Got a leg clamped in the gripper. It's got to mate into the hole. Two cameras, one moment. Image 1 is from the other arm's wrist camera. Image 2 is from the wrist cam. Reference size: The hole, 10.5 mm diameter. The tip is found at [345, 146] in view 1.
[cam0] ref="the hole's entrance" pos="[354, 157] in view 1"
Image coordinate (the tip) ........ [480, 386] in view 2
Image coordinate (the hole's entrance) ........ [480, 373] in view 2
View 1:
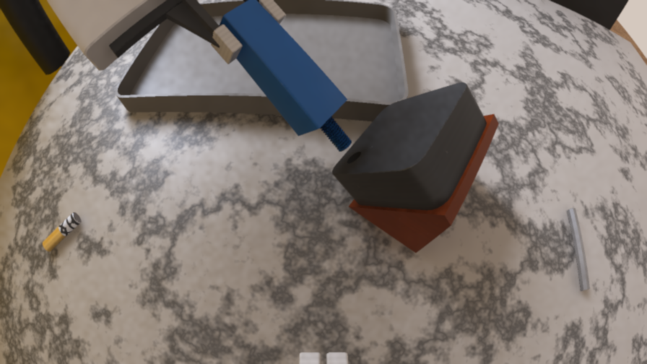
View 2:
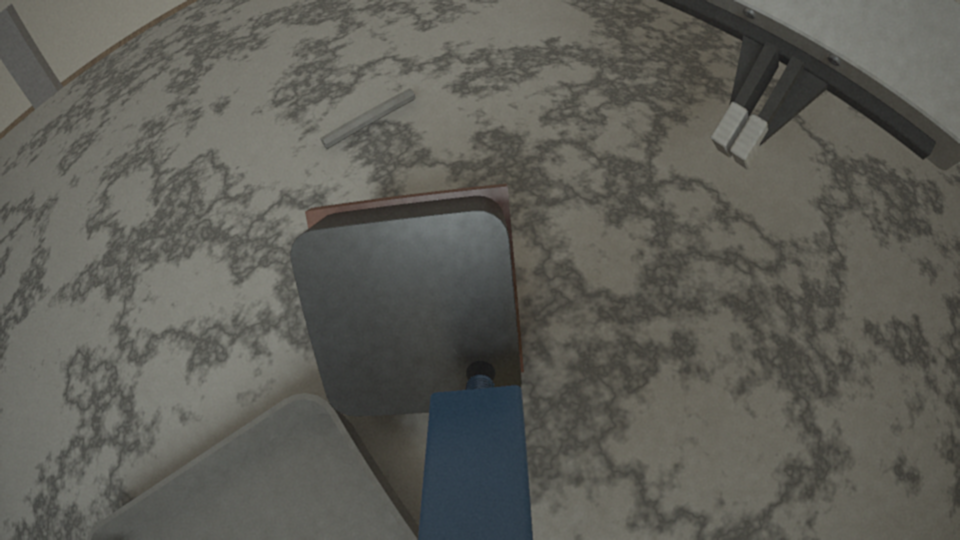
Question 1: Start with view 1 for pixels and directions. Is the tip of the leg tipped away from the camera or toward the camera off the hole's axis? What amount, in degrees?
0 degrees

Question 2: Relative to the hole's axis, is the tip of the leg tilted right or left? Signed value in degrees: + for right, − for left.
0
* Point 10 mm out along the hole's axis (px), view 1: [343, 144]
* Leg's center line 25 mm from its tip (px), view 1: [318, 113]
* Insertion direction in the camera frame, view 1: [0.62, 0.71, 0.33]
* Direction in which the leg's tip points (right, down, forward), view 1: [0.62, 0.71, 0.33]
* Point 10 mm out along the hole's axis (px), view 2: [480, 388]
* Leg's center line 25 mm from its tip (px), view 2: [480, 432]
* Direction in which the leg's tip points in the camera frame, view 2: [0.00, -0.32, 0.95]
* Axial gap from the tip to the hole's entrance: 8.7 mm
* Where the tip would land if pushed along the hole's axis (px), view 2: [480, 373]
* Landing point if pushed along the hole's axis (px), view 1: [354, 157]
